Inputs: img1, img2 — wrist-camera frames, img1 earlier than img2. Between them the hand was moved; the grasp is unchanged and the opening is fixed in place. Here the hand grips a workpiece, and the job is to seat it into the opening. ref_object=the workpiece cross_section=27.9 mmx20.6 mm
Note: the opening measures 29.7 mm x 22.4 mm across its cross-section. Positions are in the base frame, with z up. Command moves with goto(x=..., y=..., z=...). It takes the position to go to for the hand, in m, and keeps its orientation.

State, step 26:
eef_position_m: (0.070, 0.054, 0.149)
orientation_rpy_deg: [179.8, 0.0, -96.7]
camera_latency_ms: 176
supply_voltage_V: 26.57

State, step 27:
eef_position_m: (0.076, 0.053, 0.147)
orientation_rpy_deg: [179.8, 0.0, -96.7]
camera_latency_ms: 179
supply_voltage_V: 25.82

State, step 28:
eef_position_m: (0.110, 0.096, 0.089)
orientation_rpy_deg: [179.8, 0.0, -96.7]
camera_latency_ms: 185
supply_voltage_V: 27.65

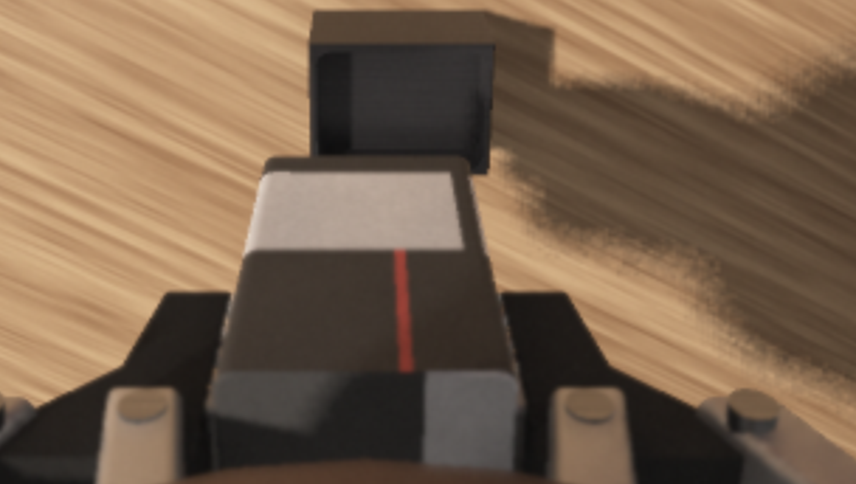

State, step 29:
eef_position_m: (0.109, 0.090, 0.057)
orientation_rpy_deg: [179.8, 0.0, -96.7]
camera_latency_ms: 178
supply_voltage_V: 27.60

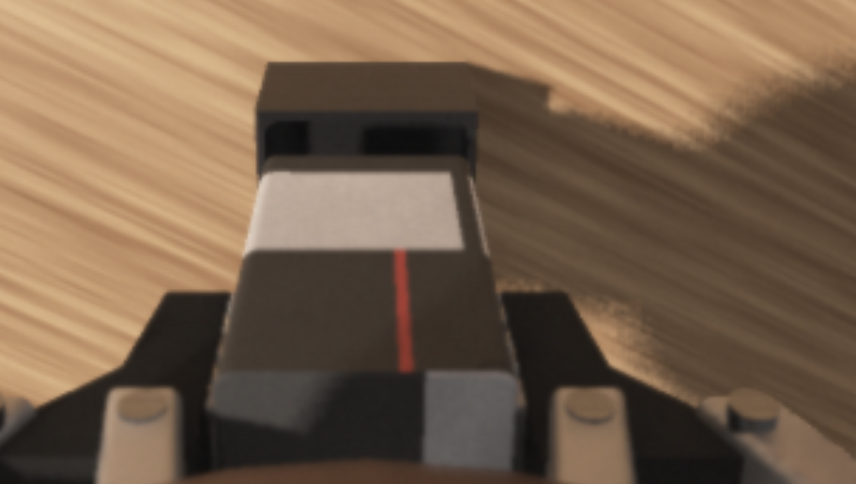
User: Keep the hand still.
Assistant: goto(x=0.109, y=0.090, z=0.057)
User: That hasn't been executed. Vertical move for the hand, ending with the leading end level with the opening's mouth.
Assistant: goto(x=0.109, y=0.090, z=0.046)
